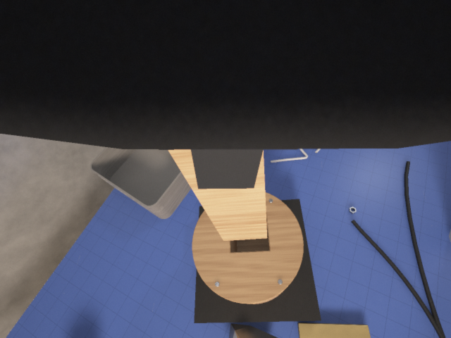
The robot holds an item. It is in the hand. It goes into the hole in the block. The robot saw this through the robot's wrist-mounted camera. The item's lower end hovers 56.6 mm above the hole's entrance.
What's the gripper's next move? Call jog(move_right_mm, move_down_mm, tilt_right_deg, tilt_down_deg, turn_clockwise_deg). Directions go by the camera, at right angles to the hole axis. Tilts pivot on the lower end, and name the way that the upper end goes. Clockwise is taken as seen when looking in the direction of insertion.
jog(0.0, -3.3, 0, 2, 0)
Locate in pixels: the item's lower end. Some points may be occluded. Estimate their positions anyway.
[244, 218]
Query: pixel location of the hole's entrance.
[248, 231]
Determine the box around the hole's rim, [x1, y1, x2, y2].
[229, 211, 269, 252]
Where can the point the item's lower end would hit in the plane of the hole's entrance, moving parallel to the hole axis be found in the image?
[248, 234]
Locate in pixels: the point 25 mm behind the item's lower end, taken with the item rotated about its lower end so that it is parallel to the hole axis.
[241, 209]
